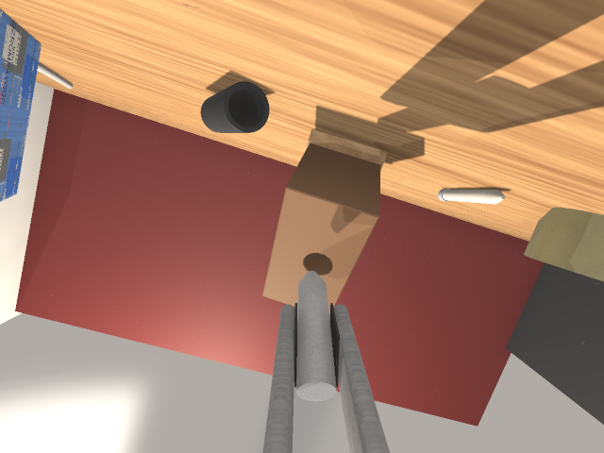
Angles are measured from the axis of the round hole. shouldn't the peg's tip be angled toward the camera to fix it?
yes

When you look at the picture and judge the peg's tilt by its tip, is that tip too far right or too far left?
The tip is too far left.

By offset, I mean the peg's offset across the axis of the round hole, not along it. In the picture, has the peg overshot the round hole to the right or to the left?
It has overshot to the left.

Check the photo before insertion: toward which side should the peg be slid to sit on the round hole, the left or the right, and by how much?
The right, 1.7 mm

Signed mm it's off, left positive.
1.7 mm

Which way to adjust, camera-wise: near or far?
Far.
